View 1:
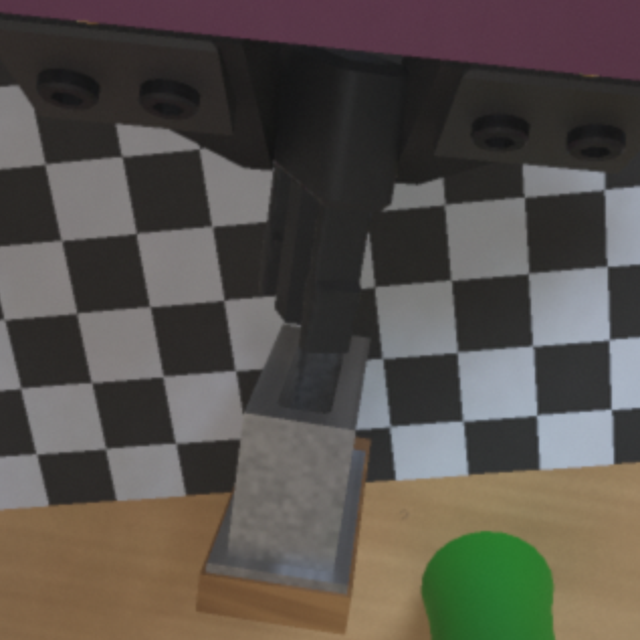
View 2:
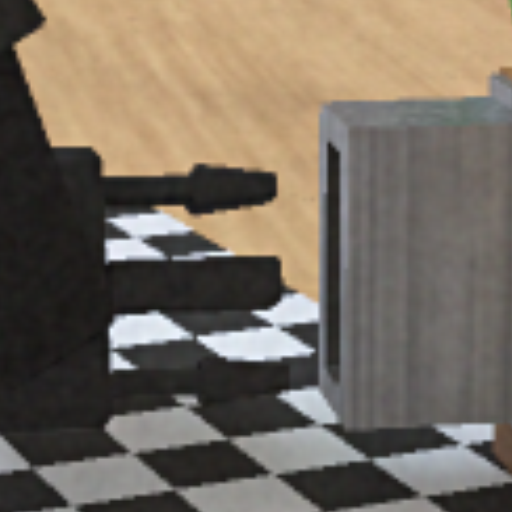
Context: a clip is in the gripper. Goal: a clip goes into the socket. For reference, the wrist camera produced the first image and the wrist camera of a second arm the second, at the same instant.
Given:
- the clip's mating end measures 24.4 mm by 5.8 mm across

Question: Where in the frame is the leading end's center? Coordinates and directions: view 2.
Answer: [278, 282]

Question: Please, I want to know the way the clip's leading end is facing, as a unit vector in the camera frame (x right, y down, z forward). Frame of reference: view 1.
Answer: [-0.16, 0.93, 0.33]

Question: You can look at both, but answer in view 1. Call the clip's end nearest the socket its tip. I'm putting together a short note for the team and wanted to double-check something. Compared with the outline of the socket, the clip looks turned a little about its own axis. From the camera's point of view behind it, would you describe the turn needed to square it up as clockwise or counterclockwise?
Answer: Clockwise

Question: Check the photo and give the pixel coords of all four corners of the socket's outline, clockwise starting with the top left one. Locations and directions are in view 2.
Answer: [326, 138], [340, 152], [339, 389], [325, 369]

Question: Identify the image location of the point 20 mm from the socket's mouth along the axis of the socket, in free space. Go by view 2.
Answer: [142, 270]

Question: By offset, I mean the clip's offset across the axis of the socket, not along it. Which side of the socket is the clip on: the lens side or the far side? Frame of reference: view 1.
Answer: the far side

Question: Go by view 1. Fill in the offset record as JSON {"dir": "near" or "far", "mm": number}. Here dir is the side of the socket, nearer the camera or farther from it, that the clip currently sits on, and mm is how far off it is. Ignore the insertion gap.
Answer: {"dir": "far", "mm": 1.2}

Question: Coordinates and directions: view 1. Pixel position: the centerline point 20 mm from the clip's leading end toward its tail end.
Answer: [322, 165]

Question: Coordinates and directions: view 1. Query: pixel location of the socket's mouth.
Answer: [314, 371]

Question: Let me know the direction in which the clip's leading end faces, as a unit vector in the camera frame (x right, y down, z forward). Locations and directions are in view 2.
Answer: [0.99, -0.01, 0.10]

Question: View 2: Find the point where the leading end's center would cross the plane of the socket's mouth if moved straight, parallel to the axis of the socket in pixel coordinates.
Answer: [338, 280]

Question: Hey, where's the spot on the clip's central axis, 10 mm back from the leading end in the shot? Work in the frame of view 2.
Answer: [181, 285]

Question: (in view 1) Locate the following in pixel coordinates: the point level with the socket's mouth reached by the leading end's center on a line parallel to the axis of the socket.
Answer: [294, 364]

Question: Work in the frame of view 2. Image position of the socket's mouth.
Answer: [332, 263]

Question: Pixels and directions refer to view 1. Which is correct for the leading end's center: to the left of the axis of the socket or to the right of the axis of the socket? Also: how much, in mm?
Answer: 2.7 mm left

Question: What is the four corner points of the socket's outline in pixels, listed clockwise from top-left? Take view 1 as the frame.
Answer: [301, 335], [346, 342], [330, 414], [276, 406]

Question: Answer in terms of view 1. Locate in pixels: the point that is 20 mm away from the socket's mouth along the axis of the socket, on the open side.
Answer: [336, 221]

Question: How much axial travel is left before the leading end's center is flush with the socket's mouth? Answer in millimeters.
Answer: 6.4 mm

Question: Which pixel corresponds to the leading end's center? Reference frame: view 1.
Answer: [300, 319]

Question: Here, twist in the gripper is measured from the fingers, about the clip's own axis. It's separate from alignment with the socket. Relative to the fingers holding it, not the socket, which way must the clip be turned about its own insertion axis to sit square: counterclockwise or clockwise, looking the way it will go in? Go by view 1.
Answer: Clockwise

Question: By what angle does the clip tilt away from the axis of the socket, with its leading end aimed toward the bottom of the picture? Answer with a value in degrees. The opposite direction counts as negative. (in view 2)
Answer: 1
